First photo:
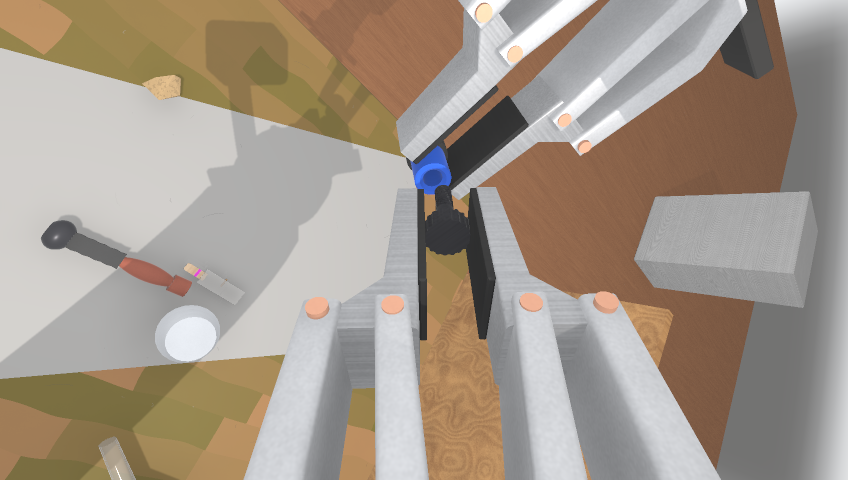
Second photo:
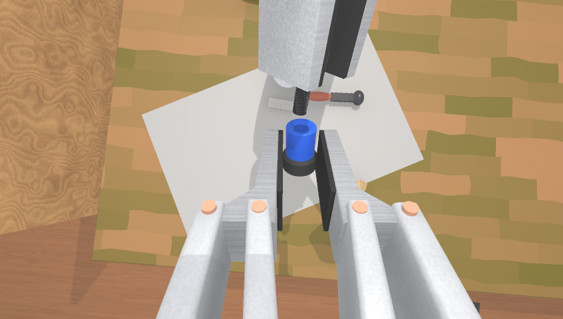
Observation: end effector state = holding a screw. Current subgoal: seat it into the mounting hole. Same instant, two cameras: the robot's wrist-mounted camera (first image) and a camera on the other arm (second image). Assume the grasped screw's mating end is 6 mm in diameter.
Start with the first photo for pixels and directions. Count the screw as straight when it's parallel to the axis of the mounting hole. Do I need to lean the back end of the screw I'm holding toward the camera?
No.

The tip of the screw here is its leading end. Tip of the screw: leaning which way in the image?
Right

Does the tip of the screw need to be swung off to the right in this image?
No.

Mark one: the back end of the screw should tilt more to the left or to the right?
right

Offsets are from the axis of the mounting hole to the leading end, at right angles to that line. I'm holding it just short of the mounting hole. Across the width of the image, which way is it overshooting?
To the right.

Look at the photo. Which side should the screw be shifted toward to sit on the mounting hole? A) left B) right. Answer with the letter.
A

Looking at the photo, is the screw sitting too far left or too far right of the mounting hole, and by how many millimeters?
Too far right, 2.3 mm
